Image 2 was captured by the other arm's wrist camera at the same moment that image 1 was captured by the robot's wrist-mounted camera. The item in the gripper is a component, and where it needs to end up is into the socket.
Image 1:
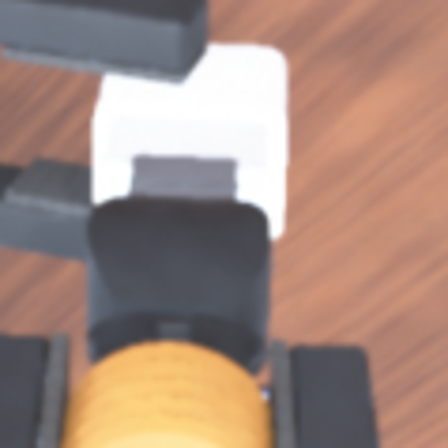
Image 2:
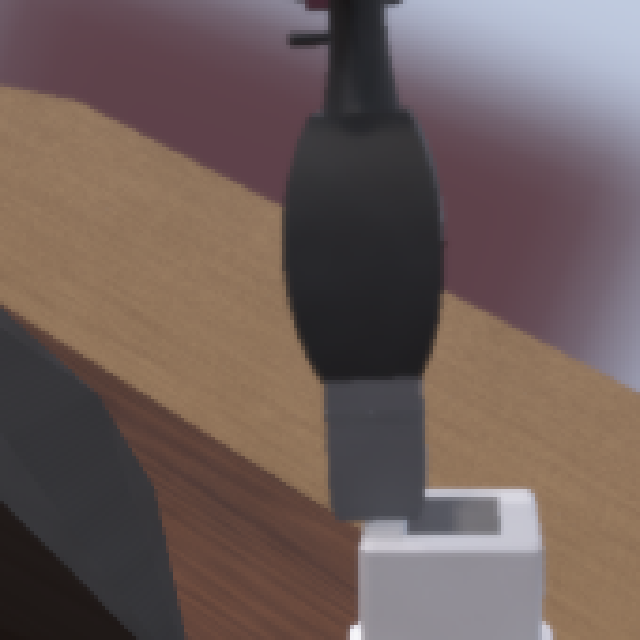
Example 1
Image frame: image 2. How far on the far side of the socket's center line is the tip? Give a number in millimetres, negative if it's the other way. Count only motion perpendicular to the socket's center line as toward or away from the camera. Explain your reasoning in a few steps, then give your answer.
Image 2: tip at [381, 506], socket at [451, 514]
Image 1: tip at [185, 182], socket at [182, 227]
Let g be the gap along the axis, d the offset away from image 2's camera, and s the offset to the right in image 2
s ≈ -5.3 mm
In image 2 it looks 0.7 mm out along the axis: 0.96 g + 0.26 d + 0.01 s = 0.7
In image 1 it looks -0.3 mm across the axis (right is positive): 1.0 d + 0.1 s = -0.3
Solving: g = 0.7 mm, d = 0.2 mm
Final answer: 0.2
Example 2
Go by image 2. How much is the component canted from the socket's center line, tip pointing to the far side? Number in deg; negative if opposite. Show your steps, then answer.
If it were straight, the component would be seen about 75° from end-on
It's seen about 77° from end-on
Its tail end leans 77 - 75 = 2° to the far side, so its tip points to the near side
Final answer: -2
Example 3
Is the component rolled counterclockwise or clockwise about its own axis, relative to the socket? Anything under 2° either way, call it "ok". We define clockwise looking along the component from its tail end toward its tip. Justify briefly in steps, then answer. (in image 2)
Across its tip, its midline runs from [341, 507] to [420, 504]
Matched to the socket, that would run from [341, 507] to [420, 504]
So it's rolled about 0°
Final answer: ok
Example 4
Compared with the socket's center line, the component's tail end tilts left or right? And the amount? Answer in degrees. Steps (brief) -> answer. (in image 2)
Tip at [381, 506]
30 mm back along its center line: [361, 105]
If it were straight, that would be at [379, 105]
The difference has a component of 18.0 px left
At about 13.63 px/mm, that's 18.0 / 13.63 = 1.3 mm
Its tail end leans asin(1.3 / 30) = 2° that way, so its tip points right
Final answer: left, 2°
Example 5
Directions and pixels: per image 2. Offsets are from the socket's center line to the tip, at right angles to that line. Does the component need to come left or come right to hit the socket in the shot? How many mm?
Right, 5.3 mm
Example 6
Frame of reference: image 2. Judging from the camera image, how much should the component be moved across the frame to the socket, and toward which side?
5.3 mm toward the right
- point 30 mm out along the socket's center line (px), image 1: [162, 409]
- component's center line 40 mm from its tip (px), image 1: [170, 413]
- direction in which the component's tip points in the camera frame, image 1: [0.07, -0.28, 0.96]
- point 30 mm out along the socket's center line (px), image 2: [451, 114]
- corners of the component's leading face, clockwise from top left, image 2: [345, 494], [421, 491], [419, 518], [338, 522]
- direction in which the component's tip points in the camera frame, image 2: [0.04, 1.00, 0.09]
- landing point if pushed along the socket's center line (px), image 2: [381, 514]
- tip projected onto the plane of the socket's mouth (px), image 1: [185, 179]
